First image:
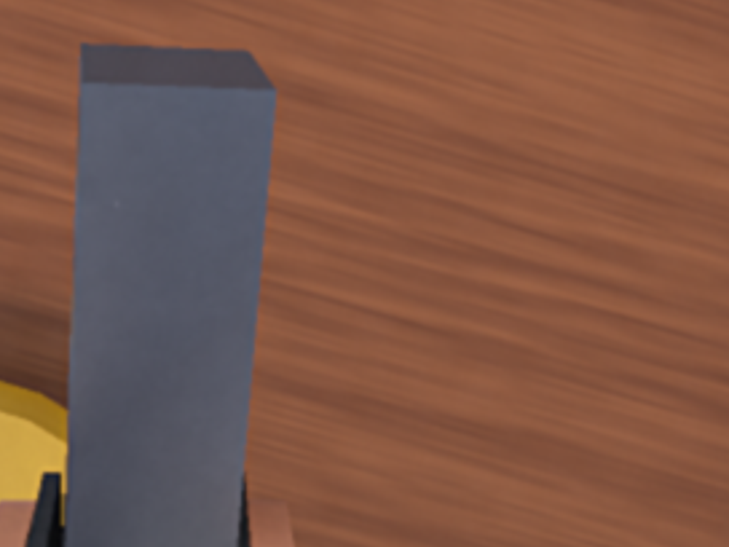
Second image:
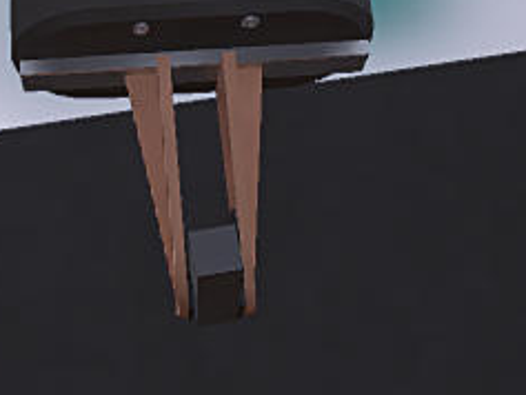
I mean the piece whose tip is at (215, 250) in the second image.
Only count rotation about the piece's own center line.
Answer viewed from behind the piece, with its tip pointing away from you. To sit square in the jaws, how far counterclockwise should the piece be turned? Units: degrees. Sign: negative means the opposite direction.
6

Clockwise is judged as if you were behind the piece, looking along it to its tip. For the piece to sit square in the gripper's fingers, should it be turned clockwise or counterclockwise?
Counterclockwise
